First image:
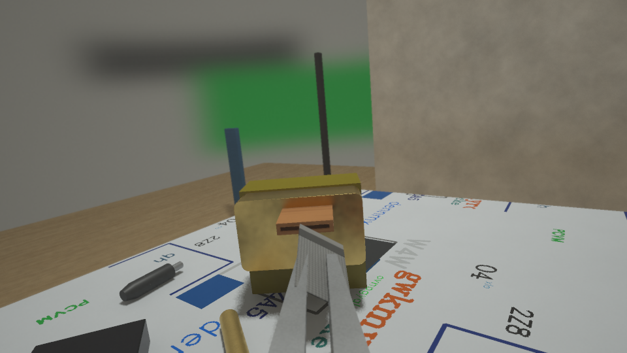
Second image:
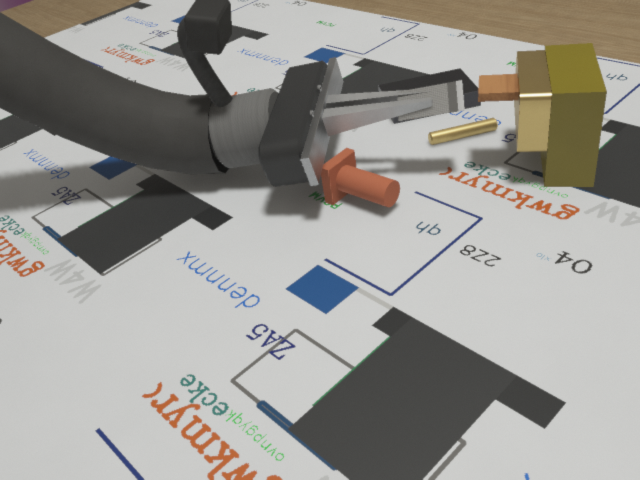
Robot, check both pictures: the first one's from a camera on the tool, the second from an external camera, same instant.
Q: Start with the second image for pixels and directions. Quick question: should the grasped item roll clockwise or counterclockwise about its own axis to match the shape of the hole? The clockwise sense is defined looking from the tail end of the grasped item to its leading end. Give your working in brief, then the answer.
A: Across its leading end, its midline runs from [461, 80] to [464, 109]
Matched to the hole, that would run from [463, 87] to [463, 102]
So it's rolled about 34° clockwise
So: counterclockwise
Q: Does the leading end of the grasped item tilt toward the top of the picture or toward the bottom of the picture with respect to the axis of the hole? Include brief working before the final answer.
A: Leading end at [463, 95]
20 mm back along its center line: [433, 100]
If it were straight, that would be at [433, 96]
The difference has a component of 4.0 px toward the bottom of the picture
At about 1.5 px/mm, that's 4.0 / 1.5 = 2.7 mm
Its tail end leans asin(2.7 / 20) = 8° that way, so its leading end points toward the top of the picture
So: up
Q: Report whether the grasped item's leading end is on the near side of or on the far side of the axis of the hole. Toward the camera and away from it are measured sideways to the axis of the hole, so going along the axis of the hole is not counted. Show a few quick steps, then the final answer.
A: The second image: leading end at [463, 95], hole at [478, 88]
The first image: leading end at [321, 235], hole at [304, 227]
Let g be the gap along the axis, d the offset away from the second image's camera, and s the offset downward in the second image
s ≈ 4.1 mm
In the second image it looks 10.0 mm out along the axis: 1.0 g - 0.01 d = 10.0
In the first image it looks 8.1 mm across the axis (right is positive): -0.76 d + 0.65 s = 8.1
Solving: g = 9.9 mm, d = -7.2 mm
So: near side
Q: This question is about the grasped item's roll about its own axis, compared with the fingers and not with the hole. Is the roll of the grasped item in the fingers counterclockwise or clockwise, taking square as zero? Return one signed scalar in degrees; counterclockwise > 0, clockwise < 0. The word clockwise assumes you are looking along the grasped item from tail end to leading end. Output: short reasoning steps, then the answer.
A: Across its leading end, its midline runs from [461, 80] to [464, 109]
Square in the fingers, that would run from [463, 86] to [463, 104]
So it's rolled about 29° clockwise
So: -29
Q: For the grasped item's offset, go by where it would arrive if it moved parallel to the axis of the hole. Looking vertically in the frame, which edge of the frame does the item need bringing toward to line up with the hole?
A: The top edge
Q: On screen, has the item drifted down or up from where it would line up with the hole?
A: Down
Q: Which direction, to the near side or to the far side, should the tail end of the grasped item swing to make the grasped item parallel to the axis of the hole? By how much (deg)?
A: 2° to the near side
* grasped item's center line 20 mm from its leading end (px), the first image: [322, 259]
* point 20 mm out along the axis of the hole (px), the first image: [302, 243]
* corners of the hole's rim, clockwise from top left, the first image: [280, 227], [329, 224], [329, 227], [280, 231]
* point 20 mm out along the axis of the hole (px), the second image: [448, 89]
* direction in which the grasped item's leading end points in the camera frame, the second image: [0.95, -0.11, -0.31]
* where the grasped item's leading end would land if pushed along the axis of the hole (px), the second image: [478, 94]
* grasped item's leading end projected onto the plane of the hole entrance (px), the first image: [321, 227]
